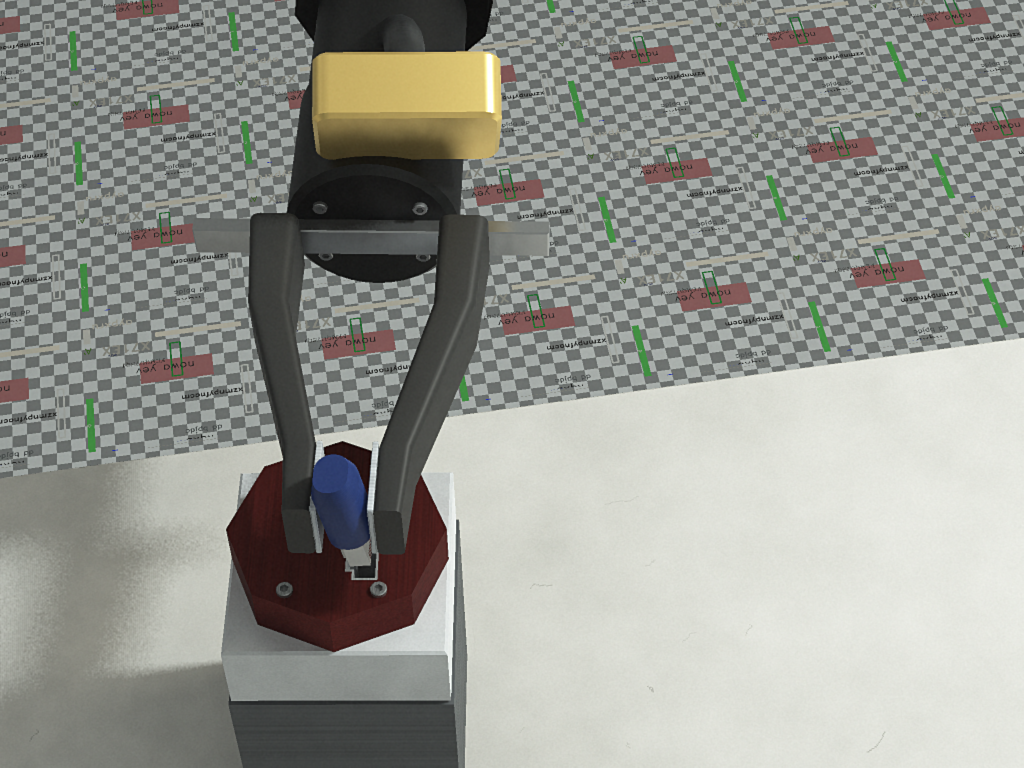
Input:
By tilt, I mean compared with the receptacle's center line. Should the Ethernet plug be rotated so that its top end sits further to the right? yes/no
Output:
yes

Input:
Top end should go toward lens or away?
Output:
away

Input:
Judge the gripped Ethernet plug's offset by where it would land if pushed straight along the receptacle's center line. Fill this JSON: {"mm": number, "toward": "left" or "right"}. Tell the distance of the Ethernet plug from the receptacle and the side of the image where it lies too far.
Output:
{"mm": 0.7, "toward": "left"}

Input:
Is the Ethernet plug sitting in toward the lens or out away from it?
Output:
in

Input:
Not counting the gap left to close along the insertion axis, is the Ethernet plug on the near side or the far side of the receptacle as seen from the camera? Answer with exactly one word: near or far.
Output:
near
